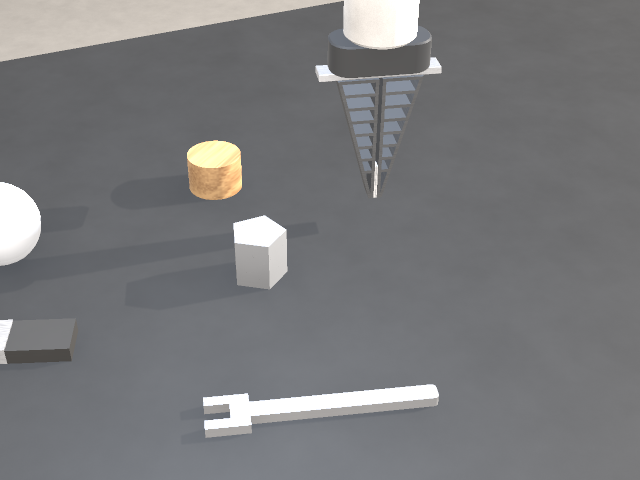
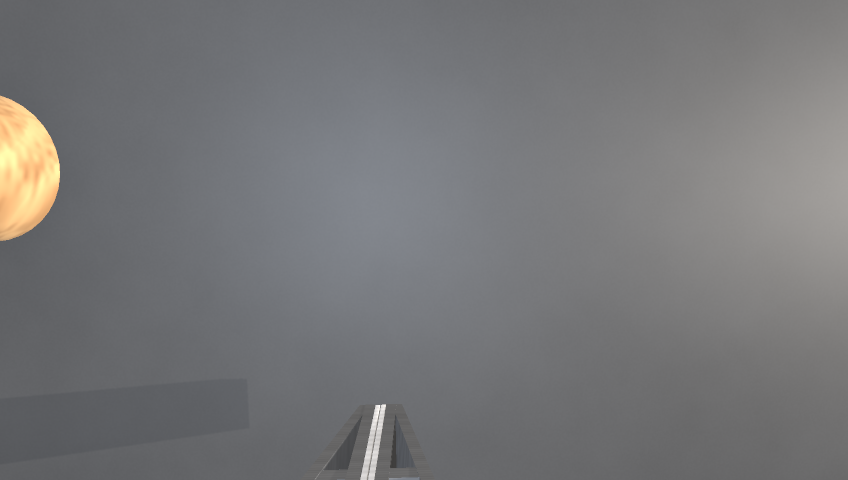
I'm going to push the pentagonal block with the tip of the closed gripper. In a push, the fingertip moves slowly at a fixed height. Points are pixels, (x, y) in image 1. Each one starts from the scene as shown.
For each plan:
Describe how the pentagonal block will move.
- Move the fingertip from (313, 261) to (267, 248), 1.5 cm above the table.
It slides, and turns counterclockwise by about 50° (seen from above).
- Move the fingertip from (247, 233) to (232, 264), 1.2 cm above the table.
It slides, and turns counterclockwise by about 25° (seen from above).
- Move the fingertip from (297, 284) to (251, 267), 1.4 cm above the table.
It slides, and turns clockwise by about 50° (seen from above).
